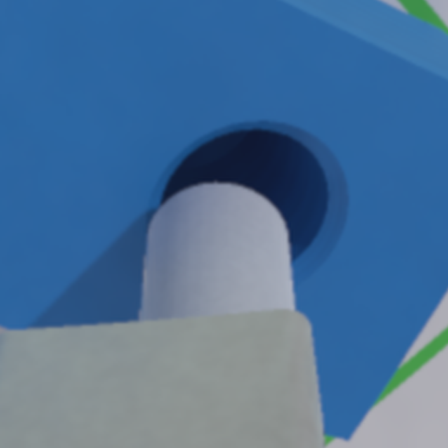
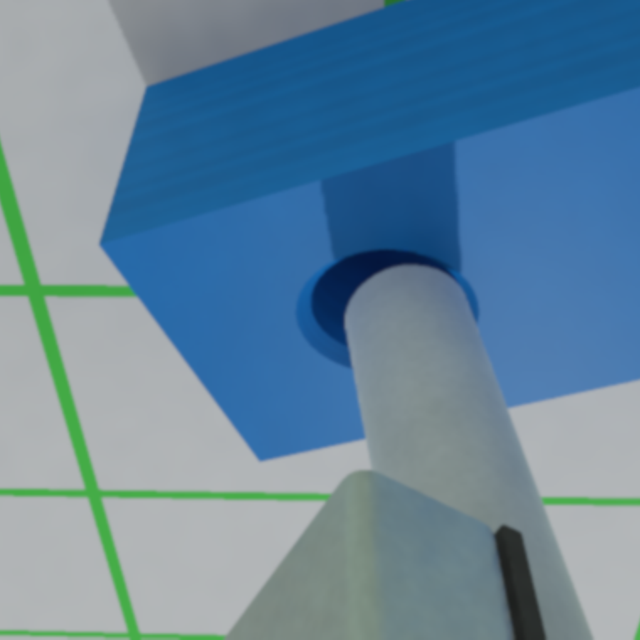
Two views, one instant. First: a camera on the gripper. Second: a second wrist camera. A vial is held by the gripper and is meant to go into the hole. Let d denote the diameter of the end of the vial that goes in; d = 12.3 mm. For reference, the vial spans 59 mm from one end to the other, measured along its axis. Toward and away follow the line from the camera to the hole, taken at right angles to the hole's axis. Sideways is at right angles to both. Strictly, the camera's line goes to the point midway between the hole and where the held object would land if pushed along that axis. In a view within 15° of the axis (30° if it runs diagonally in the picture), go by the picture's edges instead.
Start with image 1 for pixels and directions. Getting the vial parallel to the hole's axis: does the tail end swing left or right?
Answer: Right
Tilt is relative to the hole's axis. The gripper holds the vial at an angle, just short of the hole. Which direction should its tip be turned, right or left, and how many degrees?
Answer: Left, 13 degrees
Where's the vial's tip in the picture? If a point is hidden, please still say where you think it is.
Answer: (217, 238)
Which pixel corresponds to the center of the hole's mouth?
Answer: (249, 215)
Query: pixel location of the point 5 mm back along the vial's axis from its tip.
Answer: (217, 268)
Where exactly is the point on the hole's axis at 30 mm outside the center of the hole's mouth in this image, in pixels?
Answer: (356, 406)
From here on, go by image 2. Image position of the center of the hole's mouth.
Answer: (386, 314)
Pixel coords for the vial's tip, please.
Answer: (405, 311)
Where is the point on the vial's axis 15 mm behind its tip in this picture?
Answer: (434, 415)
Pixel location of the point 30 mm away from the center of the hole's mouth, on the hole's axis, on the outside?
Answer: (393, 597)
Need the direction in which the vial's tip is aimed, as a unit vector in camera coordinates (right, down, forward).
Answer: [-0.09, -0.44, 0.89]
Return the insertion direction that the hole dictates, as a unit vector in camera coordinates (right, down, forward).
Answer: [0.04, -0.61, 0.79]
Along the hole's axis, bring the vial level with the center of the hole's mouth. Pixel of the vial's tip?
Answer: (404, 294)
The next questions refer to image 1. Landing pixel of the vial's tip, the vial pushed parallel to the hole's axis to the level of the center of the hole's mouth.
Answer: (211, 225)
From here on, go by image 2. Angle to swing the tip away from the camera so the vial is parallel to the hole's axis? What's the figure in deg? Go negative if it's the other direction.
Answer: -11
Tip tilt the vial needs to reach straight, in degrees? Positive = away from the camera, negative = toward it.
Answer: -11°
